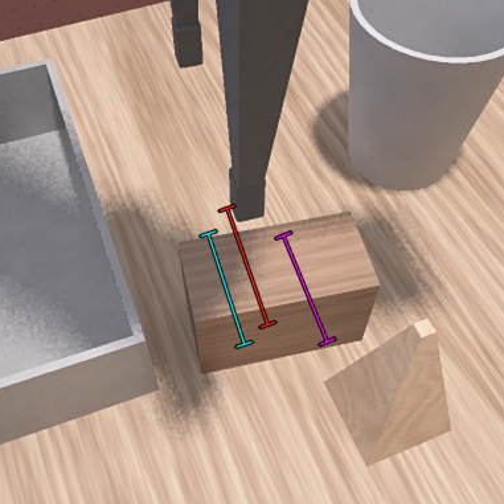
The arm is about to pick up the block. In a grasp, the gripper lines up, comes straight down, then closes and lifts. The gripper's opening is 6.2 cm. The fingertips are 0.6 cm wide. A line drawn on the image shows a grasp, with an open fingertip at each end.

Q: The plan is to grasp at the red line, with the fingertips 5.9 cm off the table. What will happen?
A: The fingers miss it, and close on air.
